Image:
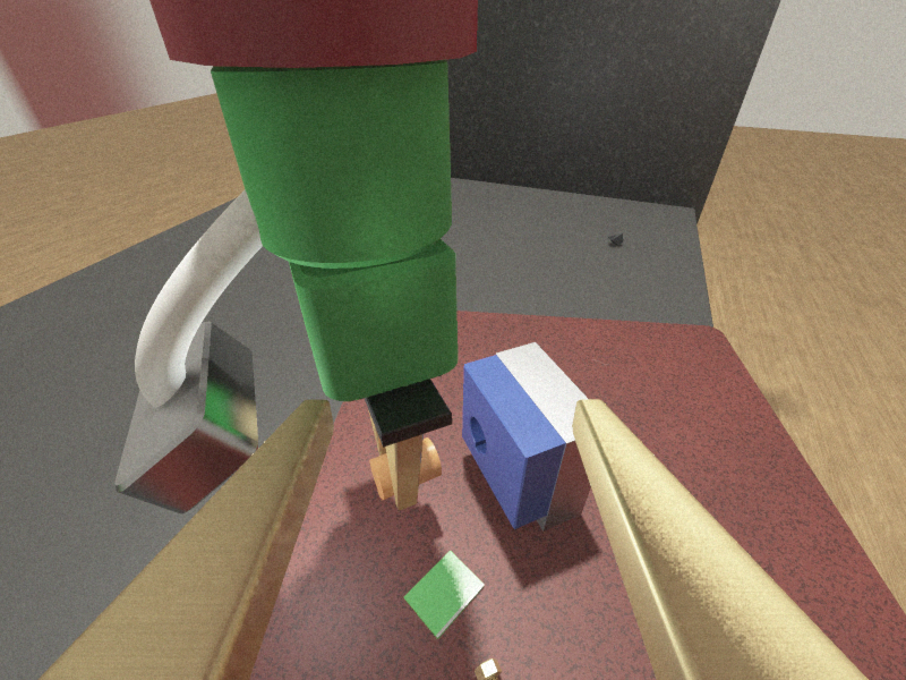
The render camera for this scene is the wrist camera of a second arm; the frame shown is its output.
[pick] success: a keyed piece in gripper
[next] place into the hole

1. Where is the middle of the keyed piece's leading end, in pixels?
(433,456)
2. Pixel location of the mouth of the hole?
(477,435)
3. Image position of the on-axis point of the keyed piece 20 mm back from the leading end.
(397,471)
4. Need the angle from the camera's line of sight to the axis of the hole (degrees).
72
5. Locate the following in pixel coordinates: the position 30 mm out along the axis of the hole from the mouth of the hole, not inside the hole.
(426,453)
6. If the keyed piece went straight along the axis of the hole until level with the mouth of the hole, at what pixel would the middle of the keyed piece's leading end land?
(481,439)
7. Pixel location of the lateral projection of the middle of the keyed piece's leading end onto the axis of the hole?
(430,451)
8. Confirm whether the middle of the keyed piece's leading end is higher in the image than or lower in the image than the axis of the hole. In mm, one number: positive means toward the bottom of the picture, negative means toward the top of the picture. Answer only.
2.8
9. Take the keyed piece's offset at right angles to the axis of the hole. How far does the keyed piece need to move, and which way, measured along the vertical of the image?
2.8 mm toward the top
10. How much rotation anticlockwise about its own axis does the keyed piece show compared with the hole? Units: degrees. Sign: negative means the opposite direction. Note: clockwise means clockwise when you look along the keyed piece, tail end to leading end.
4
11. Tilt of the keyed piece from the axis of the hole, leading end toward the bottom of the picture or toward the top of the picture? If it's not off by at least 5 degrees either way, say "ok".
ok
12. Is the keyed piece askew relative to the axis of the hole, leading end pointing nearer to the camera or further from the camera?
further
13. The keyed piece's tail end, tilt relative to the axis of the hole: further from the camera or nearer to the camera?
nearer
